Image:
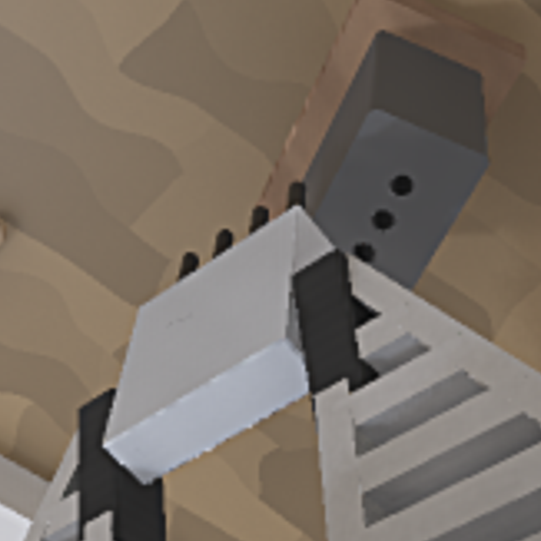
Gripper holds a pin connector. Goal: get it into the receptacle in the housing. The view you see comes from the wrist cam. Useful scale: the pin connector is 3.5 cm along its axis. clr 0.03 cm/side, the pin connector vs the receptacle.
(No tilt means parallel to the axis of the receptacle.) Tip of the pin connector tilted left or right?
Left
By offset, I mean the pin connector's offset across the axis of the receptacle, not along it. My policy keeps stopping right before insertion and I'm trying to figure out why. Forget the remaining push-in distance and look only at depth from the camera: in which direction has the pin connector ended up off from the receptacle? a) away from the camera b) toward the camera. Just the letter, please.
b
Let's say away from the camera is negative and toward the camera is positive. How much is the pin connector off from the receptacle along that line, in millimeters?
+5 mm
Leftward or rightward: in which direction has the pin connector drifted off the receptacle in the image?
Leftward
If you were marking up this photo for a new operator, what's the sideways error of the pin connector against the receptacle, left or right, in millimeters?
Left, 15 mm
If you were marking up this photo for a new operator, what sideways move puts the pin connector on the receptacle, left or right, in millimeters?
Right, 15 mm
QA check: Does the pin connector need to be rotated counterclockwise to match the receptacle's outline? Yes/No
Yes
